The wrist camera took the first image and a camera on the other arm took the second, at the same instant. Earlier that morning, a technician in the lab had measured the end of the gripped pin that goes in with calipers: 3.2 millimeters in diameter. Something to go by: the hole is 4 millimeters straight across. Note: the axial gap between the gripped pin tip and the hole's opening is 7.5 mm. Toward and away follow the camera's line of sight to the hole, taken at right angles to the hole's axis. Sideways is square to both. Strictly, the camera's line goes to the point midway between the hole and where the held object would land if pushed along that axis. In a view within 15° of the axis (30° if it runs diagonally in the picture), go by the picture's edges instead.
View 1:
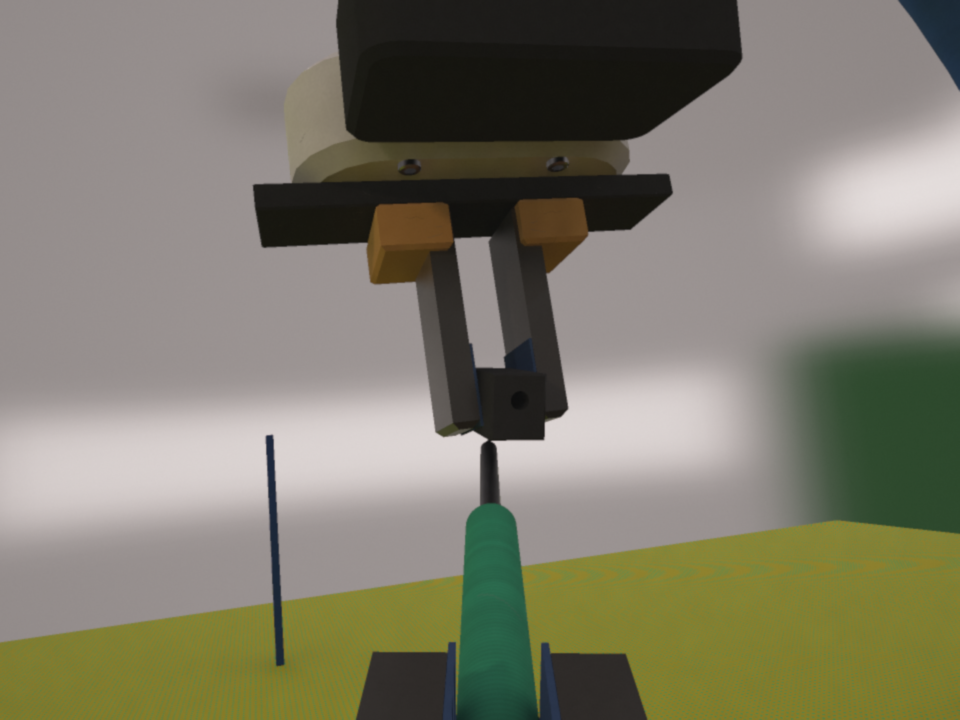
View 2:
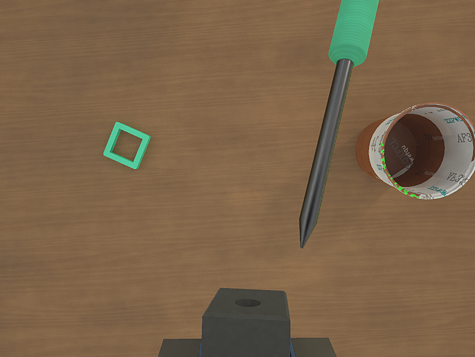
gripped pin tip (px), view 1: x=488, y=441
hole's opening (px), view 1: x=520, y=400
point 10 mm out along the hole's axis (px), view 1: x=535, y=405
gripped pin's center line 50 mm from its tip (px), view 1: x=492, y=569
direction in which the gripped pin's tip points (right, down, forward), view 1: [0.00, -0.20, 0.98]
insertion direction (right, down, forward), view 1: [-0.24, -0.04, 0.97]
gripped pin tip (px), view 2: x=301, y=248
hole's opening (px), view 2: x=247, y=302
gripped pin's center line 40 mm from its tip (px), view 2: x=349, y=47
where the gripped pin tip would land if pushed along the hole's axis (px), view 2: x=301, y=292
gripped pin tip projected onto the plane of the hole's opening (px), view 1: x=479, y=435

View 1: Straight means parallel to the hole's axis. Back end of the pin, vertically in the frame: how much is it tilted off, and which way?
15°, down

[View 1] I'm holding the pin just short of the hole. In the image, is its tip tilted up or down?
Up

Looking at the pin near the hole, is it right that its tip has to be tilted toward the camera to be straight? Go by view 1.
Yes

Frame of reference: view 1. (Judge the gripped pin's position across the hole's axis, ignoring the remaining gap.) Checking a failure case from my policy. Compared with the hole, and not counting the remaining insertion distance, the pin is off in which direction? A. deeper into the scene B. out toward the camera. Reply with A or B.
B

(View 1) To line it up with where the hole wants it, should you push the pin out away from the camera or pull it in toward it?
Push out

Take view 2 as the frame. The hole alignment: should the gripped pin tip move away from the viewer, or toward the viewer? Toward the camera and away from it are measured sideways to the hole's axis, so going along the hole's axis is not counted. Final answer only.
toward

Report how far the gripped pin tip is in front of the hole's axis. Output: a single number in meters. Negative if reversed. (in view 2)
-0.0074
